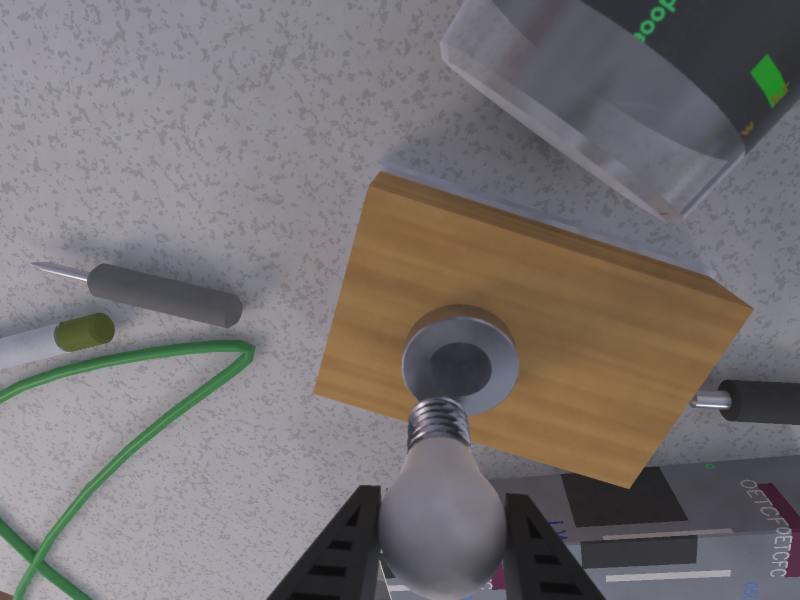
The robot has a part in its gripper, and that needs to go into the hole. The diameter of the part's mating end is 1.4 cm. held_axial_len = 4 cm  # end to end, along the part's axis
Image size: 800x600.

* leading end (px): (438, 418)
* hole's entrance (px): (459, 369)
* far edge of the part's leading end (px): (438, 440)
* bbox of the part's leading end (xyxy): [409, 394, 467, 440]
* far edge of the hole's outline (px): (459, 396)
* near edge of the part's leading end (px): (437, 394)
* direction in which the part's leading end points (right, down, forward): [0.05, -0.44, 0.90]
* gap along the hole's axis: 0.5 cm
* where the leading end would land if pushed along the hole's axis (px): (438, 404)
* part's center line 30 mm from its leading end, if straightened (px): (434, 527)

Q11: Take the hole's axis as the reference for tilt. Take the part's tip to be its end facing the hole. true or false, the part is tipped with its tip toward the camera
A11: true

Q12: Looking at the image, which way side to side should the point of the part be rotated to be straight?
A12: Right

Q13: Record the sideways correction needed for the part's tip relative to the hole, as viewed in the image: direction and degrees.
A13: Right, 2°

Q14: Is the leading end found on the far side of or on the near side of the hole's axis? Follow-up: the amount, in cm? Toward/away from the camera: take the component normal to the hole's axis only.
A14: far side, 1.0 cm
